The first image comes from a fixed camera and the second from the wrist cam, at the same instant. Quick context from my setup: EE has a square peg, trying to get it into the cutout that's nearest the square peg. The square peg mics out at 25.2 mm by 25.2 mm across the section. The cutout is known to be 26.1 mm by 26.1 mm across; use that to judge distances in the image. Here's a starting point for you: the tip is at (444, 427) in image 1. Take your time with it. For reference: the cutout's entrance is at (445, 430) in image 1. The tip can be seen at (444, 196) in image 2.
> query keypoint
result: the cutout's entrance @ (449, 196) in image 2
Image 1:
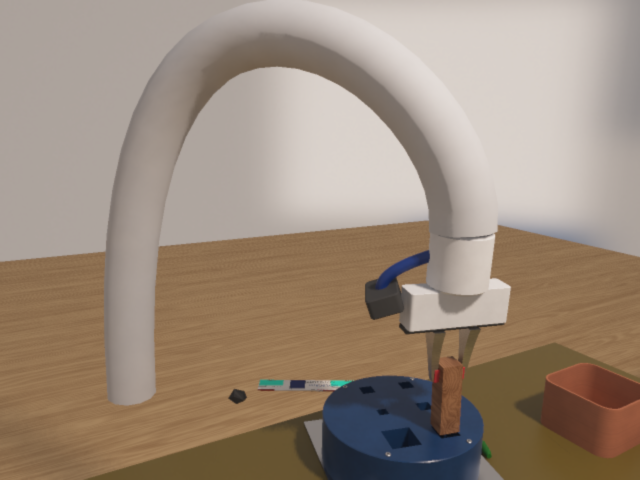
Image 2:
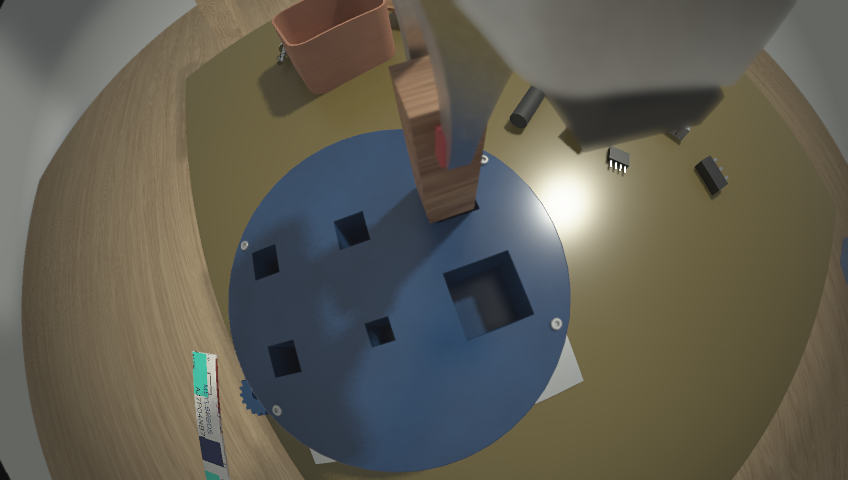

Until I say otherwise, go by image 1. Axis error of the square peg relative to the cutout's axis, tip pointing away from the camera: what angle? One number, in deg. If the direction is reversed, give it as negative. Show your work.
If it were straight, the square peg would be seen about 59° from end-on
It's seen about 58° from end-on
Its back end leans 59 - 58 = 1° closer to the camera, so its tip points farther from the camera
Answer: 1

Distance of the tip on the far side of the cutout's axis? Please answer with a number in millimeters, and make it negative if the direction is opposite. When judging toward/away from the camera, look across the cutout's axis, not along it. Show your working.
Image 1: tip at (444, 427), cutout at (445, 430)
Image 2: tip at (444, 196), cutout at (449, 196)
Let g be the gap along the axis, d the offset away from image 1's camera, and s the offset to the right in image 1
s ≈ -1.6 mm
In image 1 it looks 3.6 mm out along the axis: 0.85 g + 0.52 d = 3.6
In image 2 it looks -3.0 mm across the axis (right is positive): -0.98 d + 0.21 s = -3.0
Solving: g = 2.6 mm, d = 2.7 mm
Answer: 2.7

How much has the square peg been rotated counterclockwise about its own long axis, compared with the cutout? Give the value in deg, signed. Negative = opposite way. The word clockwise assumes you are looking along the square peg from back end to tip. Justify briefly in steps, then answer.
Across its tip, its midline runs from (435, 429) to (454, 425)
Matched to the cutout, that would run from (435, 429) to (454, 425)
So it's rolled about 0°
Answer: 0
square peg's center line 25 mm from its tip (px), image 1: (445, 408)
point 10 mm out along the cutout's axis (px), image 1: (446, 423)
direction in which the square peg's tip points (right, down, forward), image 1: [0.00, 0.97, 0.23]
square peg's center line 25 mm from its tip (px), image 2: (442, 173)
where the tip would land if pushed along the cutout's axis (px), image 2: (444, 198)
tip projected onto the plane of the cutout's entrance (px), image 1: (444, 429)
